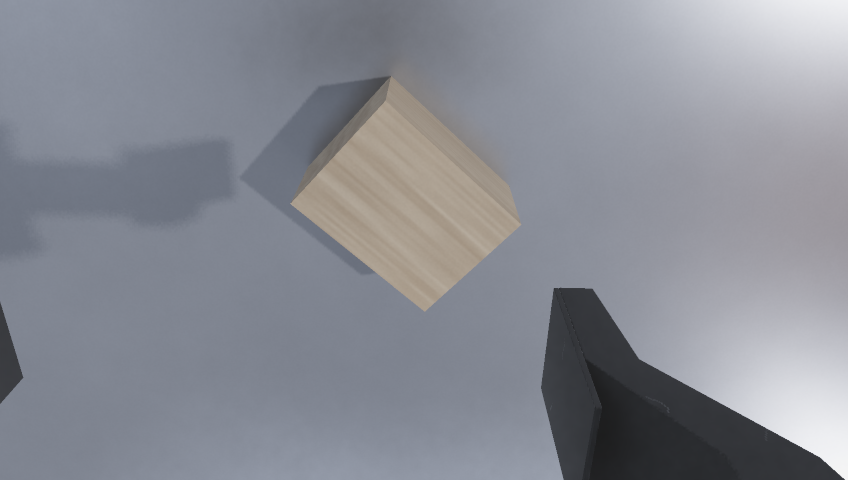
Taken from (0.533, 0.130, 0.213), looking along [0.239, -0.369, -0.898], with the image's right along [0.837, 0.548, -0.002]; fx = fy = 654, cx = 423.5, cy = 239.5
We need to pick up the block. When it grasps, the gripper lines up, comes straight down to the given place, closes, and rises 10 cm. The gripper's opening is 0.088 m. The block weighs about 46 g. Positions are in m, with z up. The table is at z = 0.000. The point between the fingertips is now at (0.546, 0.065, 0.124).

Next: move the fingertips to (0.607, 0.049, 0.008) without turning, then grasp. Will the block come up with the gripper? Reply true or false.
false

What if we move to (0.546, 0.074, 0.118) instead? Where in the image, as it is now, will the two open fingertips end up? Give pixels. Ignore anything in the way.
(47, 271) and (571, 282)
